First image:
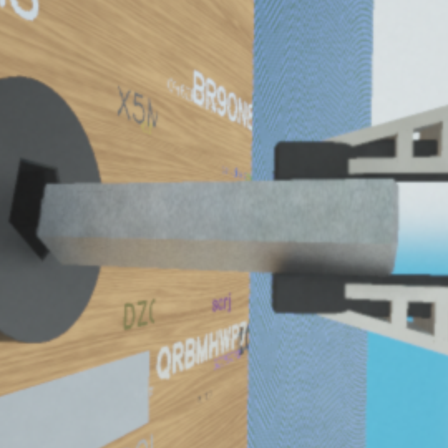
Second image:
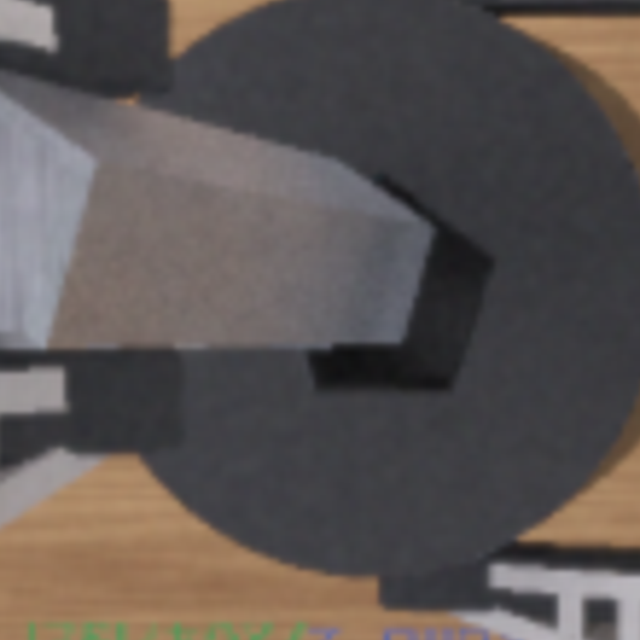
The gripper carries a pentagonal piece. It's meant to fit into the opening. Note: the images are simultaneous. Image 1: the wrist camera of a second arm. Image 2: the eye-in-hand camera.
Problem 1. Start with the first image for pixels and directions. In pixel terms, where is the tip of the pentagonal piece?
(57, 220)
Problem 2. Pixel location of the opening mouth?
(41, 207)
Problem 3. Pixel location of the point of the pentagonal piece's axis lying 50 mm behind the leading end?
(315, 223)
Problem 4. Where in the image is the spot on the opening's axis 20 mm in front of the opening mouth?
(134, 201)
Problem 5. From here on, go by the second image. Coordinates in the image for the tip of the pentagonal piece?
(344, 262)
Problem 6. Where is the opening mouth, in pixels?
(380, 294)
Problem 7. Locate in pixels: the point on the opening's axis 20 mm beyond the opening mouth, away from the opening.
(300, 302)
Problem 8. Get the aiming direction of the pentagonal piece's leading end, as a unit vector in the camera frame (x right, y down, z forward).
[0.10, -0.01, 1.00]
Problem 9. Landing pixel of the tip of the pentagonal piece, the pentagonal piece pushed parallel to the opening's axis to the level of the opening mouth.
(352, 262)
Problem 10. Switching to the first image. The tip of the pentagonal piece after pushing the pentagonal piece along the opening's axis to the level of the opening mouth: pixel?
(48, 221)
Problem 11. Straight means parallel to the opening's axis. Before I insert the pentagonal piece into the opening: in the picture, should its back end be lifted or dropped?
Lifted
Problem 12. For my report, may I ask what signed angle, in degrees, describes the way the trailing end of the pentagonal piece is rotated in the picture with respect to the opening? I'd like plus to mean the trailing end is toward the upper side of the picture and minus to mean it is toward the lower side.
-3°
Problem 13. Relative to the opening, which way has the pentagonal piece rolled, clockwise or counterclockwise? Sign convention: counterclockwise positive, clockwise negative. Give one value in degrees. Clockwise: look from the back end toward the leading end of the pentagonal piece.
3
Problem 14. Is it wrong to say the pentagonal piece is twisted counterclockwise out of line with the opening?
No
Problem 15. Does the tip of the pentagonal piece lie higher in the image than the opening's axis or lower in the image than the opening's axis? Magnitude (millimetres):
lower, 2.9 mm
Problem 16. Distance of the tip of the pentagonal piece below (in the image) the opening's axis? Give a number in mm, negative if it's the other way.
2.9
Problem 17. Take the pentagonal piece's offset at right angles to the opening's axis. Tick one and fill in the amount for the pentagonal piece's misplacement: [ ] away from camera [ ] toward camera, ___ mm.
Away from camera, 2.4 mm
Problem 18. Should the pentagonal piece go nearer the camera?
Yes
